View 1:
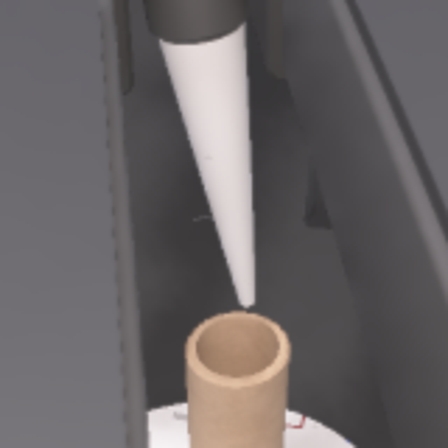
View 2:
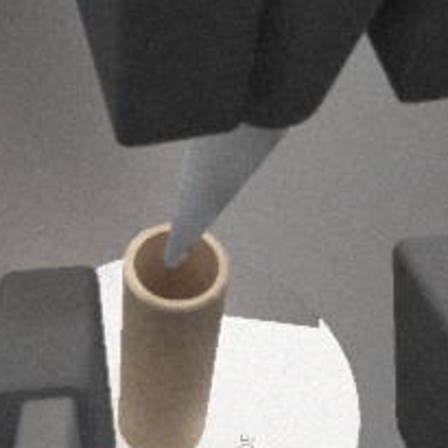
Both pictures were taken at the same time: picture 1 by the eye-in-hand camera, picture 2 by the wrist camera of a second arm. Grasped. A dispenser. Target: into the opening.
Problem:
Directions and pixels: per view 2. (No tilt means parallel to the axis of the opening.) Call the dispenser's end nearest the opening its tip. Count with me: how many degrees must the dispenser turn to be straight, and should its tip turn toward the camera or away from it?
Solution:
9 degrees, toward the camera.
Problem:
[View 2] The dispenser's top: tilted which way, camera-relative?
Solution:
Toward the camera.
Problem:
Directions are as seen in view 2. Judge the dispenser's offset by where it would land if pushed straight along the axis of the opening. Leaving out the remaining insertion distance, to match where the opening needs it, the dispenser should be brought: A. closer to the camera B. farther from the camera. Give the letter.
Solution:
B
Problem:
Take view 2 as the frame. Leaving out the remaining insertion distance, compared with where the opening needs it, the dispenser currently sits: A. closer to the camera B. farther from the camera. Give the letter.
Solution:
A
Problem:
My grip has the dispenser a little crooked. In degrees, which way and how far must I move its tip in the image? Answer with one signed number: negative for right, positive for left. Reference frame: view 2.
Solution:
-10°
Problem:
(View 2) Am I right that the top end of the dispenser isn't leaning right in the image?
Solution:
No
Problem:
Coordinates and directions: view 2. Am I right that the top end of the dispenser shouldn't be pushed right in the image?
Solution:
Yes
